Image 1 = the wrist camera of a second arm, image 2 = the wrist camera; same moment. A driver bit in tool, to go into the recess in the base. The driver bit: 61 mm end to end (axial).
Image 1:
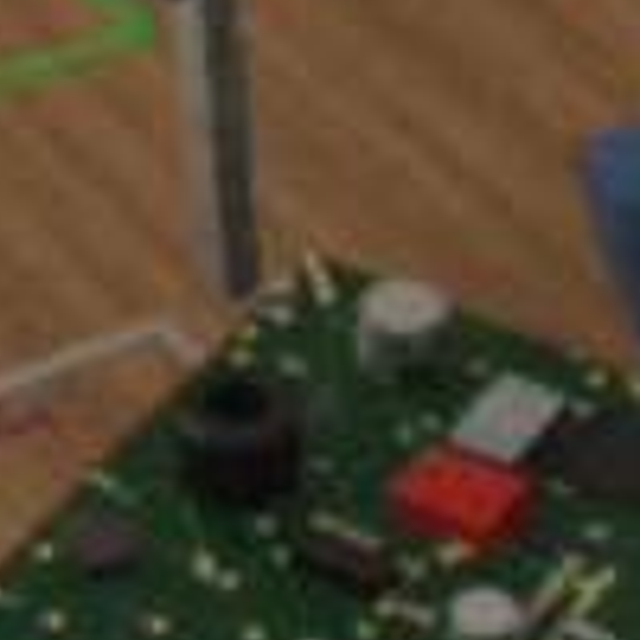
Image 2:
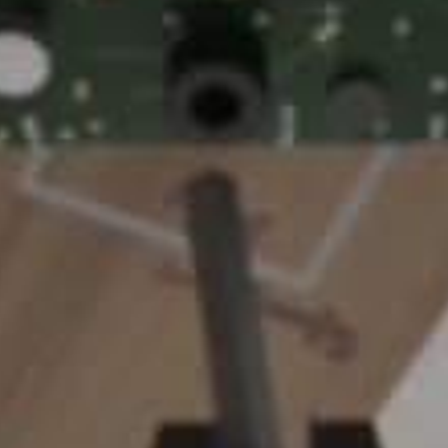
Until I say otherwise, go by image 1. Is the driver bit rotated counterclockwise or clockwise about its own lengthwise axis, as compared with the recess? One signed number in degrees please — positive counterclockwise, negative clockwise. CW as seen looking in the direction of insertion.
-5

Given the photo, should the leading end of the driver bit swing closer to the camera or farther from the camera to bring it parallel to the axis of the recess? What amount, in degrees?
closer, 5 deg

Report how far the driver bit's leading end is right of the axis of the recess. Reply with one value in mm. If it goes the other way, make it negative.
-1

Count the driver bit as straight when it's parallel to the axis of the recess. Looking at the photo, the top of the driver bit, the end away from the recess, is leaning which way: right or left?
left

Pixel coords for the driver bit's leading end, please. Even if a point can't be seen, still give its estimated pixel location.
(231, 281)

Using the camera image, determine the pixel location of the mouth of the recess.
(237, 402)

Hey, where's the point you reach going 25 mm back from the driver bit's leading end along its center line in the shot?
(211, 50)

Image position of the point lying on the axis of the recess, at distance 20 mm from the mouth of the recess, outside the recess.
(240, 216)

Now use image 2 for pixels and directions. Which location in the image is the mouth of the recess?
(215, 106)

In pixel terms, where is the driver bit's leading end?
(209, 188)

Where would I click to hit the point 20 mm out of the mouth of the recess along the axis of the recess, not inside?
(212, 227)

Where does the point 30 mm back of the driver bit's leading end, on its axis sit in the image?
(242, 399)

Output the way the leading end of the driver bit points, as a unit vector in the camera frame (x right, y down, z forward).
[-0.14, -0.55, 0.82]

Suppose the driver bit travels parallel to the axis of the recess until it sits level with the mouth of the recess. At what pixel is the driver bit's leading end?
(211, 115)

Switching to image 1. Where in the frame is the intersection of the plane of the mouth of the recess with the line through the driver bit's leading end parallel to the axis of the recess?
(230, 394)
